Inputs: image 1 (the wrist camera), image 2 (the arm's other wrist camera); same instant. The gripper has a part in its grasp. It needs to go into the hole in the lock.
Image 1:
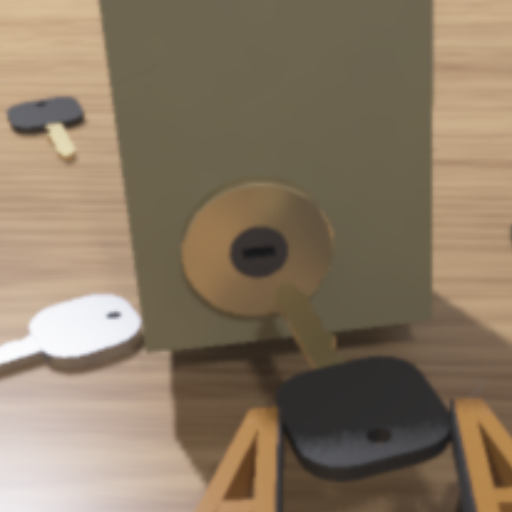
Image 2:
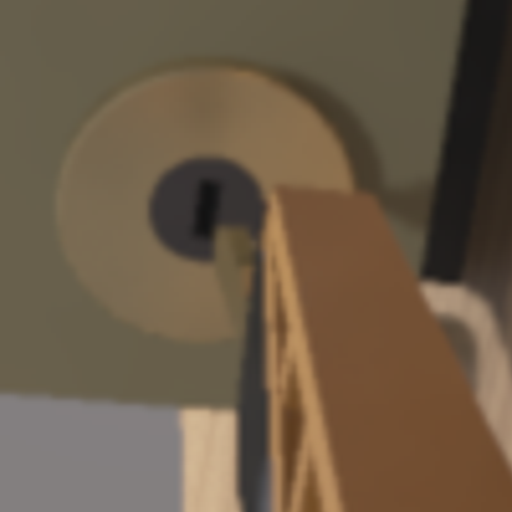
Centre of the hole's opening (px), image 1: x=259, y=252
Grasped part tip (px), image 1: x=285, y=287
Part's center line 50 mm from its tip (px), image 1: x=377, y=440
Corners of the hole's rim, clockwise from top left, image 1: x=242, y=248, x=274, y=245, x=275, y=255, x=243, y=259
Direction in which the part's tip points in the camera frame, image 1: [-0.33, -0.44, 0.84]
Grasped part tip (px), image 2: x=227, y=236
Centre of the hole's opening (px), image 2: x=207, y=209
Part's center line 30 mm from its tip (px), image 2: x=263, y=331
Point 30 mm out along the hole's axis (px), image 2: x=223, y=347
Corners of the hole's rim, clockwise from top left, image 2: x=199, y=179, x=222, y=181, x=214, y=239, x=191, y=237
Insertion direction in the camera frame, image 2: [-0.05, -0.32, 0.95]
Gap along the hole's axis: 14.3 mm
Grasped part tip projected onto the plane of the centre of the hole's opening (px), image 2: x=219, y=176
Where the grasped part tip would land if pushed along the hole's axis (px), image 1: x=277, y=253

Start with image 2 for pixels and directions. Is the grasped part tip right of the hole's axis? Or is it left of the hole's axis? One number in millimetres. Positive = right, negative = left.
1.7

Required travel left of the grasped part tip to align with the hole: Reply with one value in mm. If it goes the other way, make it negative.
1.7

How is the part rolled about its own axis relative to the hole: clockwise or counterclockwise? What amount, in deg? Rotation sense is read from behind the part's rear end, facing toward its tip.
0°

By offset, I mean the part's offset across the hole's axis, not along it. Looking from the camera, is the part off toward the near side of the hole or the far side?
Near side

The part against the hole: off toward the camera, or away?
toward the camera

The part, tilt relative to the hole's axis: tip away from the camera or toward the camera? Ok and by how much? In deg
Away, 10°

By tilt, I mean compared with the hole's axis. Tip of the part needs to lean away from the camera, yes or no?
No

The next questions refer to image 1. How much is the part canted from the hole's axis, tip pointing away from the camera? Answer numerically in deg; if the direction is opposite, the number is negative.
-3

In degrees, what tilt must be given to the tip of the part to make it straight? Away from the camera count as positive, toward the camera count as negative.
+3°
